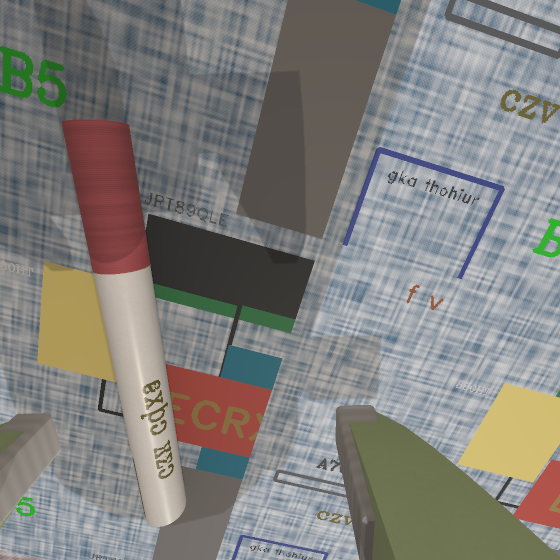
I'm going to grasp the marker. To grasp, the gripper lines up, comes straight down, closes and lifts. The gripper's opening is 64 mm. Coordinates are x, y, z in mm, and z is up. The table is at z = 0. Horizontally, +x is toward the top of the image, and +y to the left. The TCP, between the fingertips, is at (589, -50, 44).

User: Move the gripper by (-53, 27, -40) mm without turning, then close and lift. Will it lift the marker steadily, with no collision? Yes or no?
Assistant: Yes

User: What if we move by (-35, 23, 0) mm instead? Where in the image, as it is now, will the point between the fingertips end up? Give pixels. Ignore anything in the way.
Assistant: (119, 534)

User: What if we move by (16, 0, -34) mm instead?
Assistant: (219, 305)
